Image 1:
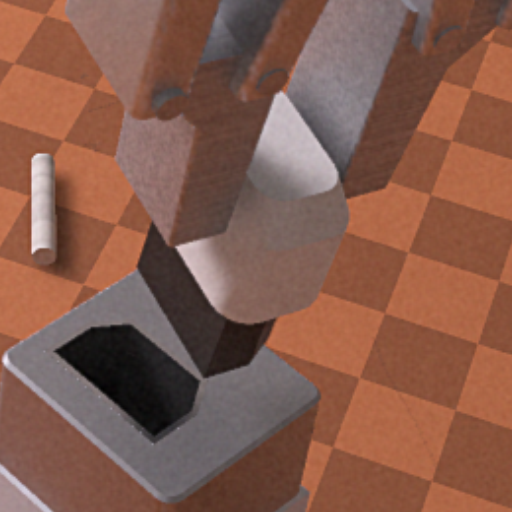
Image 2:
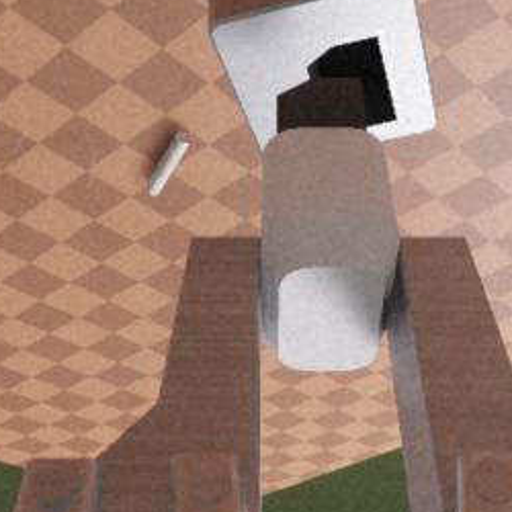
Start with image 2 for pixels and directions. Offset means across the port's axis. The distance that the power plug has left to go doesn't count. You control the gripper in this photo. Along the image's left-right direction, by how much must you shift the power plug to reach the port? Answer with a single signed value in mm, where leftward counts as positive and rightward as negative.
-7 mm
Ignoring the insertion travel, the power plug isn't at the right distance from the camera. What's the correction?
Move it farther from the camera.
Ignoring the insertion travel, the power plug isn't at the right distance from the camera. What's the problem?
It's too close to the camera.
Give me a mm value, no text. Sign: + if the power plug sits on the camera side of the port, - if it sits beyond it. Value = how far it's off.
6
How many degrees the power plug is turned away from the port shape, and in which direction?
16° clockwise
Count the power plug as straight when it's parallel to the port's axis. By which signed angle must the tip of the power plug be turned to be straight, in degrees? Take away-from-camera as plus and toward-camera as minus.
-8°
